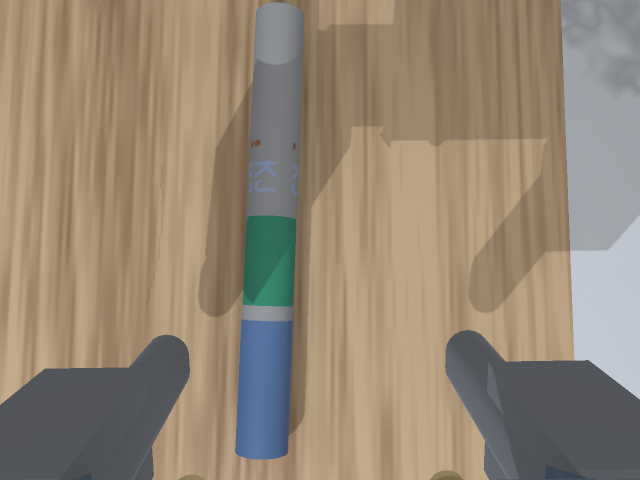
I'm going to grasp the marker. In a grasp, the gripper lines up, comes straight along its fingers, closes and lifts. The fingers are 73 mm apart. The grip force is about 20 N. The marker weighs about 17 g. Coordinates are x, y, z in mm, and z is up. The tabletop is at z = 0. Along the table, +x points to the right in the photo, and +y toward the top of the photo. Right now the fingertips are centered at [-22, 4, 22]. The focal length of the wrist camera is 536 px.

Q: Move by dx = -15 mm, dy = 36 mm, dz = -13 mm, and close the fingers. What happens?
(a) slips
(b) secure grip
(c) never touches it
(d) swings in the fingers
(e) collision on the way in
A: b
